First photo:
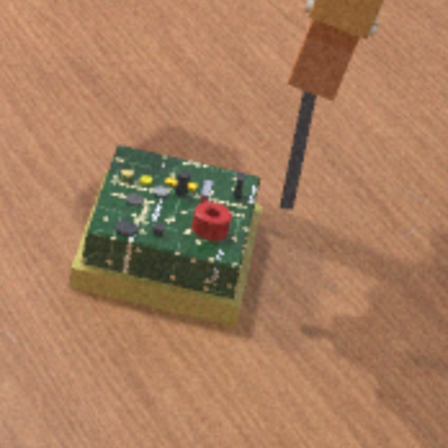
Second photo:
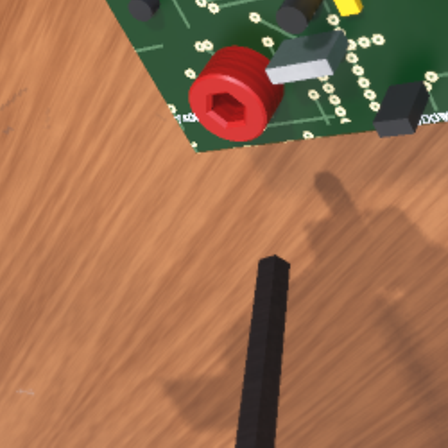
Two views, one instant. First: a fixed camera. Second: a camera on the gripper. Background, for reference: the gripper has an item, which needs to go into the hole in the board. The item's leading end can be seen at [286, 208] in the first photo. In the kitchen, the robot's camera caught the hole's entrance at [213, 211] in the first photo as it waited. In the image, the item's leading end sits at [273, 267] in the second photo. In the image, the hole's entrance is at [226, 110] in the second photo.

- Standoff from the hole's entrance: 8.0 mm
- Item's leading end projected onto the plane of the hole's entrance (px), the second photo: [292, 228]
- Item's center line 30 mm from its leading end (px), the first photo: [303, 122]
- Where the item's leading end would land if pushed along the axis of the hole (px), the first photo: [281, 227]
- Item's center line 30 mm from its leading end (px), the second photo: [256, 432]
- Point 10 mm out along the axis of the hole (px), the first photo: [218, 187]
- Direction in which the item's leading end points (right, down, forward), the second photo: [0.09, -0.44, 0.89]
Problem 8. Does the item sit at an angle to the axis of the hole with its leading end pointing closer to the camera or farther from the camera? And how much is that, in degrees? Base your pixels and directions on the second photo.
Farther, 16°
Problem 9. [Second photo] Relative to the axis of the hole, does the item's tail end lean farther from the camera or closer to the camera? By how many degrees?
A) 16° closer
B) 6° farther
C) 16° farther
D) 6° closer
A
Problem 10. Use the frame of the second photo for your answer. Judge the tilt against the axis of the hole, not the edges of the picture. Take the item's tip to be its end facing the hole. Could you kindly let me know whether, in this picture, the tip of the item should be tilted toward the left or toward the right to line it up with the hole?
The tip should be tilted toward the right.
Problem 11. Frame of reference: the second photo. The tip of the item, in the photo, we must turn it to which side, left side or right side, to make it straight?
right
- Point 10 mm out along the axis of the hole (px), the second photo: [197, 155]
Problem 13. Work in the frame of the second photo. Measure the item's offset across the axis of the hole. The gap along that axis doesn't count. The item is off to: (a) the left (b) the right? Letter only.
b
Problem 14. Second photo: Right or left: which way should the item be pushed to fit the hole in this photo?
It should be pushed to the left.
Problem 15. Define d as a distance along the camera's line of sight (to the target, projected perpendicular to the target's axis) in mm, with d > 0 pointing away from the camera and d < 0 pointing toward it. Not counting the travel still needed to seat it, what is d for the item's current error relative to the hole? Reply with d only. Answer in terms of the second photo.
15.8
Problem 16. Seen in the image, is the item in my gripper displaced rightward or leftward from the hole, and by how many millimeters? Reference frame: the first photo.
Rightward, 23.4 mm
